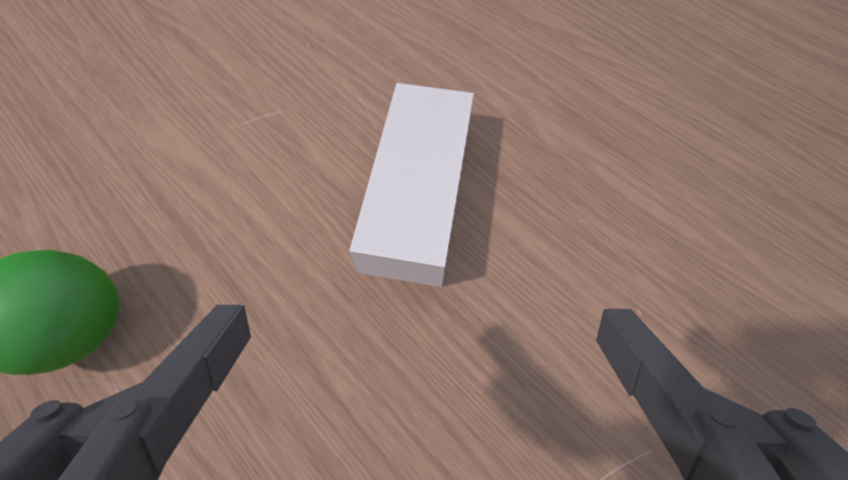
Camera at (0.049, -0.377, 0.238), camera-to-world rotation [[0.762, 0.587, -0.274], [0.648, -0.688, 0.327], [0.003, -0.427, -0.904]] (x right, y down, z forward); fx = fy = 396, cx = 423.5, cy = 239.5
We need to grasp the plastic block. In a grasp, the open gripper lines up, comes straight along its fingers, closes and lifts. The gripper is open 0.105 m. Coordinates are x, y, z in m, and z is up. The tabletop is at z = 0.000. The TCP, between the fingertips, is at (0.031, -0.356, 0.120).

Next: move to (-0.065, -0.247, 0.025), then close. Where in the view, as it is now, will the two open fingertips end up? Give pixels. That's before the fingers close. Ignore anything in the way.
(341, 140) and (497, 141)

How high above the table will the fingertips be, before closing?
0.025 m

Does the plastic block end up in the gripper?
Yes

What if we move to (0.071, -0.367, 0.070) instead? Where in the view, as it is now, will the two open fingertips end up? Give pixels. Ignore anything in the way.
(346, 442) and (625, 445)
